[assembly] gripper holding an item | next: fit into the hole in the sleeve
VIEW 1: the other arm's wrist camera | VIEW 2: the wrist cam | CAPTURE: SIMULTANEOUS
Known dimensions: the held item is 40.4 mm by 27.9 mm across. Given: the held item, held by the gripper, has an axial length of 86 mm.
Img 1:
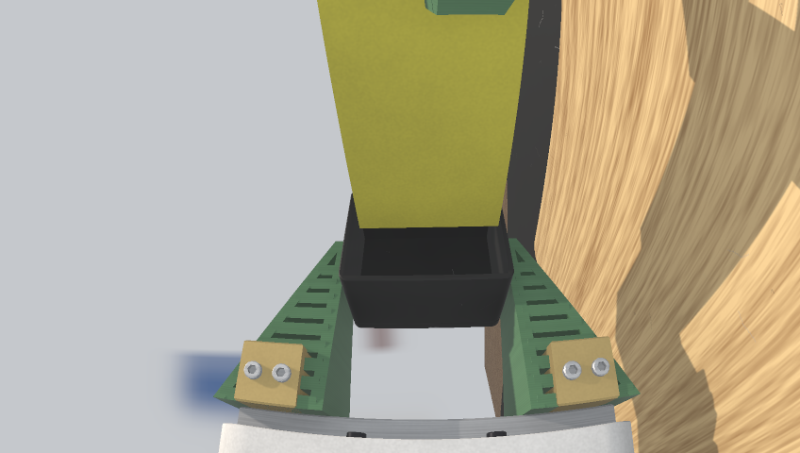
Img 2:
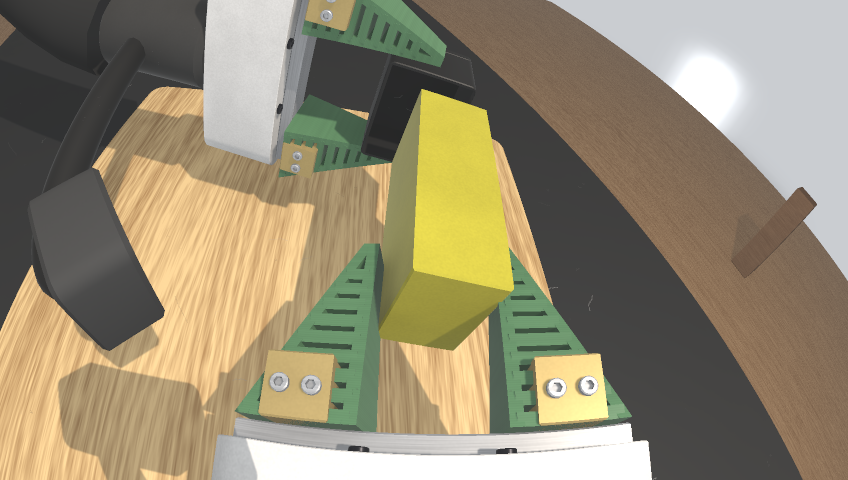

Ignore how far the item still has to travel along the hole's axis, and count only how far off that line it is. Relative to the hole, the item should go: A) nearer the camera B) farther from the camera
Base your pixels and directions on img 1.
A
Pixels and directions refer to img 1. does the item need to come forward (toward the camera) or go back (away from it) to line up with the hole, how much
forward, 10.4 mm
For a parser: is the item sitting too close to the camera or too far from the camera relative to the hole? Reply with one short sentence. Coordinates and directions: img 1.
It is too far from the camera.
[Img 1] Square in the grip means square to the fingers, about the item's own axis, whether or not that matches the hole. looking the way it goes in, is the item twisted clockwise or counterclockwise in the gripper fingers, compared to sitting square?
clockwise
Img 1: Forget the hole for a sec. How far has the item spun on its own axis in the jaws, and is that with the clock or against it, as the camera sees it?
20.5 degrees with the clock
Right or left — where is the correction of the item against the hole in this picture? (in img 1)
Left
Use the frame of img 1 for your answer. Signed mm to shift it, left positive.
1.0 mm
